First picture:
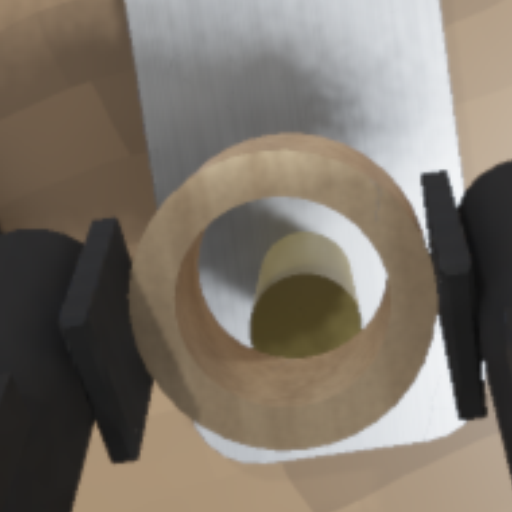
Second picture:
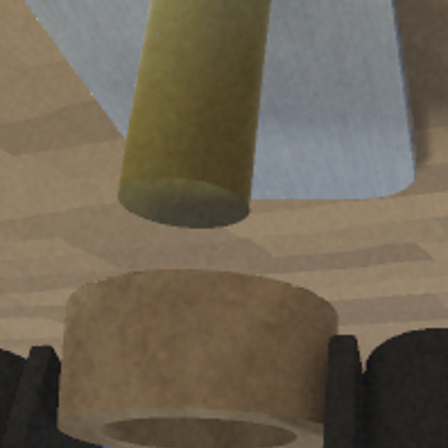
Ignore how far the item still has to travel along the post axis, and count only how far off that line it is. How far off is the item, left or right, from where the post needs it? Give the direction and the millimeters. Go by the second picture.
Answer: 3 mm right
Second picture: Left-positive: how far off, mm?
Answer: -3 mm
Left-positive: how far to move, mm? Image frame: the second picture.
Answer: 3 mm
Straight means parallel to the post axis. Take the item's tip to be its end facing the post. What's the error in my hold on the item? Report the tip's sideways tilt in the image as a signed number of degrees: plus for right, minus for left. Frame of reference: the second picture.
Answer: -3°
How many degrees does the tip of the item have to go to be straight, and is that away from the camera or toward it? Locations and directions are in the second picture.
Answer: 3°, toward the camera
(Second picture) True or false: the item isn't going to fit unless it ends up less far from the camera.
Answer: True
